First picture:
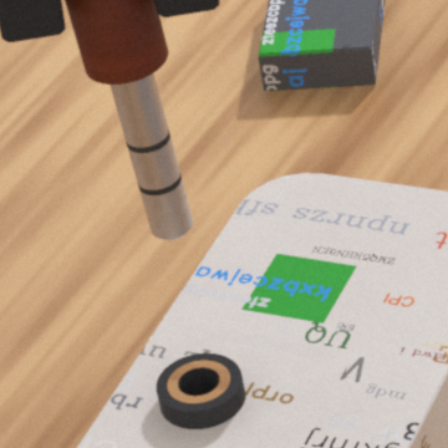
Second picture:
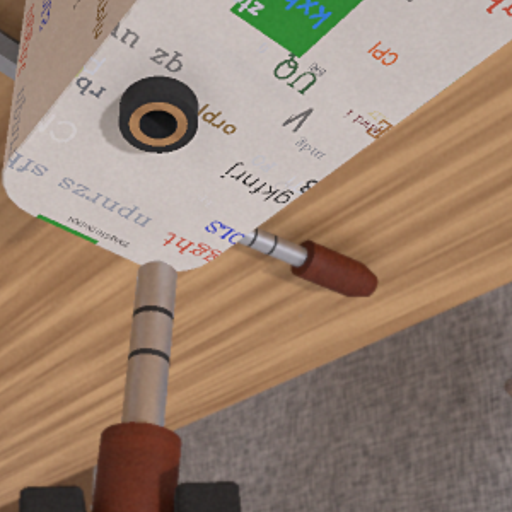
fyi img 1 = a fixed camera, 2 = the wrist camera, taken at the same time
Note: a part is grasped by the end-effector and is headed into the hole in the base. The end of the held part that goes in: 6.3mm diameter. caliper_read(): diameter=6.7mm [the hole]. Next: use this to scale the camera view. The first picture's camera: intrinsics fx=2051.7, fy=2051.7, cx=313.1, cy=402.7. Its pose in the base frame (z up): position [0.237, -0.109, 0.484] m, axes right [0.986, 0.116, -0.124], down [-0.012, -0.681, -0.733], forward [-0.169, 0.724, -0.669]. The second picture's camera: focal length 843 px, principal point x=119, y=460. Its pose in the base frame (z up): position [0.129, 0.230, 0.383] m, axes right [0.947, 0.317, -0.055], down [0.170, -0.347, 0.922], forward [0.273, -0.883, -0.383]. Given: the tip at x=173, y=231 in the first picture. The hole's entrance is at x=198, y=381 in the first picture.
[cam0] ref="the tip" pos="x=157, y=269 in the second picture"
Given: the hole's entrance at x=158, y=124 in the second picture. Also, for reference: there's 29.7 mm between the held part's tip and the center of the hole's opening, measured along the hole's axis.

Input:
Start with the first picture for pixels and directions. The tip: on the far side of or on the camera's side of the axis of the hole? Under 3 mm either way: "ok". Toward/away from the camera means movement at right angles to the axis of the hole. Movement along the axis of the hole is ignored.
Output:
ok
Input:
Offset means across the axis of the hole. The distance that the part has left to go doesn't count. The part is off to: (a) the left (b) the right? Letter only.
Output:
b
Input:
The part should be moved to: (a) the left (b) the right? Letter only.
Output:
a
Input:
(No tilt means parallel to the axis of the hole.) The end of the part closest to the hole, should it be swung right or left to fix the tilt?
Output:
It should be swung left.
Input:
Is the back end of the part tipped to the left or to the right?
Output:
left
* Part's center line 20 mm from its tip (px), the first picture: x=142, y=119
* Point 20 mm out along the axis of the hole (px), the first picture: x=177, y=283
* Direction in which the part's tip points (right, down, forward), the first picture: [0.17, 0.73, 0.66]
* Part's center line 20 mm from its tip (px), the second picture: x=146, y=379
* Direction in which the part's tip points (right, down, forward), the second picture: [0.10, -0.92, 0.39]
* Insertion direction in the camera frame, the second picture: [0.06, -0.92, 0.38]
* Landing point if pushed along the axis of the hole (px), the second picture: x=164, y=125
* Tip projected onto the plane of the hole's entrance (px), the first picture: x=205, y=380
